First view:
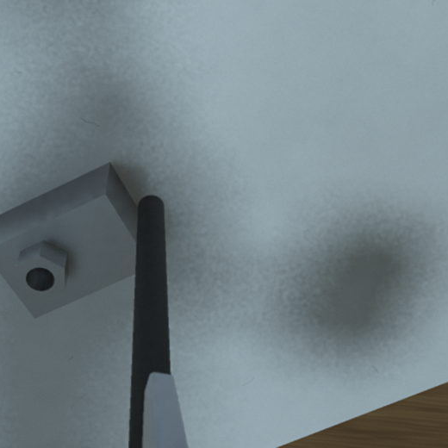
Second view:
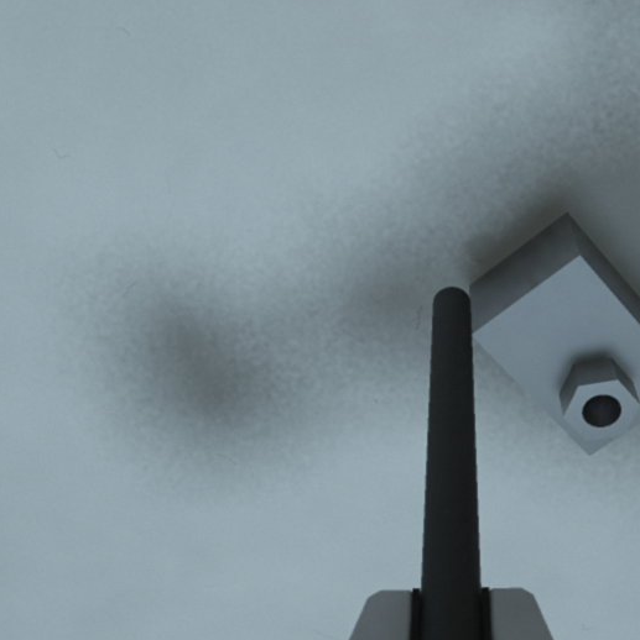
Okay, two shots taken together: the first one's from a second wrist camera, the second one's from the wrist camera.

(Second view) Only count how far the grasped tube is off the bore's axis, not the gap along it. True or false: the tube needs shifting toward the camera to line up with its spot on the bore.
False

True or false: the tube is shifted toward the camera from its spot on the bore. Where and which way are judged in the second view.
True
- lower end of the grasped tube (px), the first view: [151, 206]
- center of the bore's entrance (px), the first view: [40, 279]
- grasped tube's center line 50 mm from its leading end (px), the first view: [151, 315]
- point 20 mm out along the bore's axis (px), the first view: [28, 321]
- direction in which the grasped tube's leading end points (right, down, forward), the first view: [-0.06, -0.45, 0.89]
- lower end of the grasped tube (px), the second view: [451, 303]
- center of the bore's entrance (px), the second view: [601, 411]
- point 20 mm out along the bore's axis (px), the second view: [616, 469]
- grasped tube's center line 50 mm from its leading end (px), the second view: [451, 459]
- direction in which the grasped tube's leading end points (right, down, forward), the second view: [-0.06, -0.45, 0.89]
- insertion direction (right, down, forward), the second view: [-0.06, -0.45, 0.89]
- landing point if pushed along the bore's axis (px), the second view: [451, 300]
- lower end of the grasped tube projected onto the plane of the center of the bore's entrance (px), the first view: [151, 204]
